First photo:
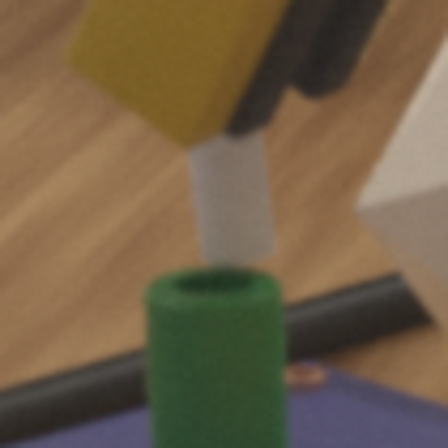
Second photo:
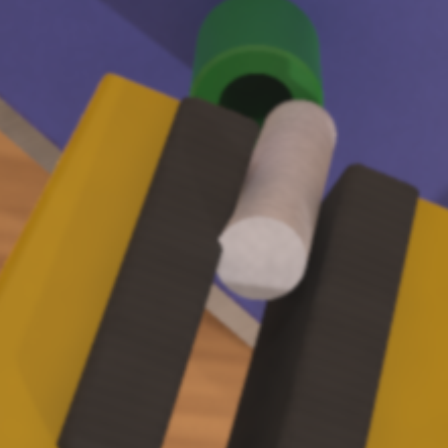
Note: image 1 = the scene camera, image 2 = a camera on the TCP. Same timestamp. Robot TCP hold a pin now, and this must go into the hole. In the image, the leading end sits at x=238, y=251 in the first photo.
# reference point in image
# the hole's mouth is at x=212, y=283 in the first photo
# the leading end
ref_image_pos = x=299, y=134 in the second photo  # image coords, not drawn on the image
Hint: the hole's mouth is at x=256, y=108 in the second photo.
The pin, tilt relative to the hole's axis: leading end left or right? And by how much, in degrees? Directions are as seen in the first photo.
Right, 4 degrees
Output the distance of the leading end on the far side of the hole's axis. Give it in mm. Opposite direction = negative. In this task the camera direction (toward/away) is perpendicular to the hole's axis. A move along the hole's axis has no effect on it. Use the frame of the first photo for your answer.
3
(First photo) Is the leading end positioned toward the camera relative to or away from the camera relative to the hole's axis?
Away
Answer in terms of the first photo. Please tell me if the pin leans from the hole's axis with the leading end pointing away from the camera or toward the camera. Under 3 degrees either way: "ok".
Away
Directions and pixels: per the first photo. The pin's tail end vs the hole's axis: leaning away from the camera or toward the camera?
Toward
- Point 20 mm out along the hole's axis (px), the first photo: x=200, y=30
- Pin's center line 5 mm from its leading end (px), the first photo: x=230, y=191
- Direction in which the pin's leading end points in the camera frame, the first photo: [0.11, 0.94, 0.32]
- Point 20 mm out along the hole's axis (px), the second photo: x=254, y=198
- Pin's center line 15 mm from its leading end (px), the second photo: x=282, y=190
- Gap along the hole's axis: 2 mm
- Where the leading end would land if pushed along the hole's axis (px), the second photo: x=299, y=128
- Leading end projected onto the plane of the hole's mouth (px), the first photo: x=239, y=270
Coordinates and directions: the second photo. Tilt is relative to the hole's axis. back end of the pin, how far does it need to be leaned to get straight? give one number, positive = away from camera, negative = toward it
+4°
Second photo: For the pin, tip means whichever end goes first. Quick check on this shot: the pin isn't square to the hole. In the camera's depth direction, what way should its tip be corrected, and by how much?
Toward the camera, 4°
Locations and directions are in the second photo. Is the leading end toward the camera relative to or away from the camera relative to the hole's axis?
Away
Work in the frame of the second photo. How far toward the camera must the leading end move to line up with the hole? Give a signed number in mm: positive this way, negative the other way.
2
